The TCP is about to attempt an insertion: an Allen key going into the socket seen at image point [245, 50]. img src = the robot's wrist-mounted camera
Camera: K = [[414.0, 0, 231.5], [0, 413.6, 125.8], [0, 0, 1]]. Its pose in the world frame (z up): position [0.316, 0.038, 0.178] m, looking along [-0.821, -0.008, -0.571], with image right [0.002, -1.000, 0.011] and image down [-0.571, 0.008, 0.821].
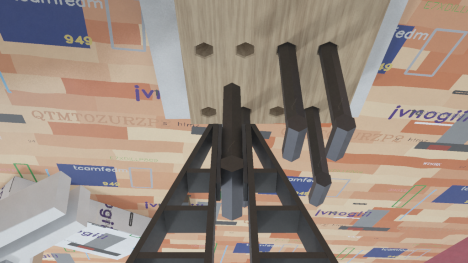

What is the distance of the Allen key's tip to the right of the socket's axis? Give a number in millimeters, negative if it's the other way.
-6
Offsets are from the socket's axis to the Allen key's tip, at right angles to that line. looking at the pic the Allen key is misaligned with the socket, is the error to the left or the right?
to the left
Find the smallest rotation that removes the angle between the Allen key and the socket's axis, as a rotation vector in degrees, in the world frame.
[1, -19, 0]
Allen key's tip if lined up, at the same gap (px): (246, 82)
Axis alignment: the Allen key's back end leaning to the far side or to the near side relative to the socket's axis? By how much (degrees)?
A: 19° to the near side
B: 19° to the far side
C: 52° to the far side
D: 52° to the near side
A
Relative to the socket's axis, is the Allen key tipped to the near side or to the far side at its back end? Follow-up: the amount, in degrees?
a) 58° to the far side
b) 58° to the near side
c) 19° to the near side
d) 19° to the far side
c
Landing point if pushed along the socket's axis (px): (231, 58)
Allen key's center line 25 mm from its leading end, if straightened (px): (232, 138)
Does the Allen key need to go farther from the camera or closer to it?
Closer to the camera, by 5 mm.
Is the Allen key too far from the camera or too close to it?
Too far from the camera, by 5 mm.
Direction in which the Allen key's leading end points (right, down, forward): [0.00, -0.58, 0.81]
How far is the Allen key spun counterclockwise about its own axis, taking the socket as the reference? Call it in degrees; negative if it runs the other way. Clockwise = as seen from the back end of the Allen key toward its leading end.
0
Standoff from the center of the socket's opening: 19 mm
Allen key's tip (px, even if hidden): (231, 90)
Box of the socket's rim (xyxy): [236, 43, 254, 57]
